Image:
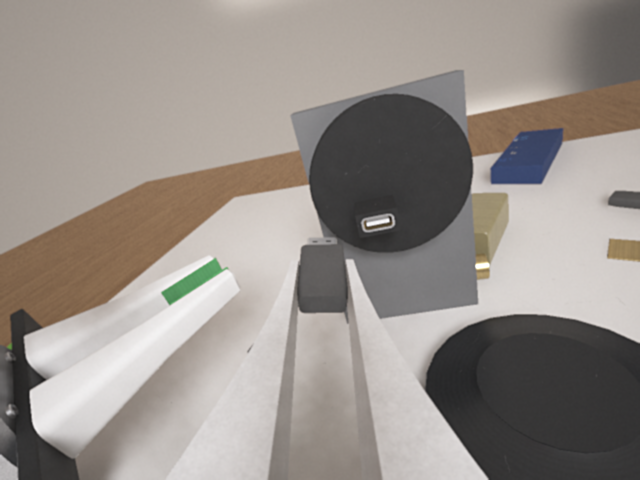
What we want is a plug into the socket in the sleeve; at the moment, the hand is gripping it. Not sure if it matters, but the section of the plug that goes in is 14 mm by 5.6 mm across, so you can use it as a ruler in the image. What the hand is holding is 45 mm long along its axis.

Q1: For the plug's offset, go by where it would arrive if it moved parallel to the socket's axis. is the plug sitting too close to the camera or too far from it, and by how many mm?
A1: too far from the camera, 2 mm

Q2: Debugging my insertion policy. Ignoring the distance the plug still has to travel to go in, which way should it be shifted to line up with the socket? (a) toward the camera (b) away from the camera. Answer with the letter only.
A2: a

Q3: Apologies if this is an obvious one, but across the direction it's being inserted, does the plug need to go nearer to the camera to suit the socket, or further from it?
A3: nearer

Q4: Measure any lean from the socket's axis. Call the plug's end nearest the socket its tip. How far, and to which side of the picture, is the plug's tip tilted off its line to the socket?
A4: 4.1° to the left

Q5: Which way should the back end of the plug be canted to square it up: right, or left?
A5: It should be canted left.

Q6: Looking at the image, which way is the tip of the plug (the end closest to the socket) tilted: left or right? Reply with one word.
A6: left

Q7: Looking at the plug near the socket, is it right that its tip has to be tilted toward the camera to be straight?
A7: No

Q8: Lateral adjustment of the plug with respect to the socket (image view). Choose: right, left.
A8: Right

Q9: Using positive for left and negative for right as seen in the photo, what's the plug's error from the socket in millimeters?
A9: +27 mm

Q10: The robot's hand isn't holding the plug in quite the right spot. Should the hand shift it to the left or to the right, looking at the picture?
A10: It should shift it to the right.

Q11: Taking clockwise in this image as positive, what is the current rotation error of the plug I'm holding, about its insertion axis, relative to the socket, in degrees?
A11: +13.4°

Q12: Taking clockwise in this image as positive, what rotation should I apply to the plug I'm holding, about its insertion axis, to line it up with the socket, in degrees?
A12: -13.4°
